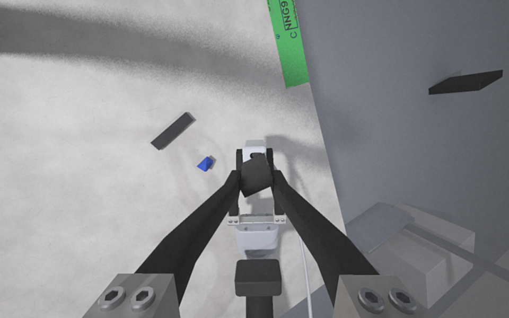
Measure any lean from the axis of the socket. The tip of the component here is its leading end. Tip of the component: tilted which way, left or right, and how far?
2° to the left
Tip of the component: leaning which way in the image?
Left
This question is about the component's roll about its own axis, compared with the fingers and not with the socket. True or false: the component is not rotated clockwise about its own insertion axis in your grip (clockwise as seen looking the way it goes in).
True
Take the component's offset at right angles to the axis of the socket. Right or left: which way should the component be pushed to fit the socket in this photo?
It should be pushed to the right.
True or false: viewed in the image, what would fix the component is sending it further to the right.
True
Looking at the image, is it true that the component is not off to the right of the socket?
Yes
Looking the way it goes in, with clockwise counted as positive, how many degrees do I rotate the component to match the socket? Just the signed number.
+24
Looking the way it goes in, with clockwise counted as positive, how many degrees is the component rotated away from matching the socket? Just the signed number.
-24
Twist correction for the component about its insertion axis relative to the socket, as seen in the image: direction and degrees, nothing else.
clockwise 24°
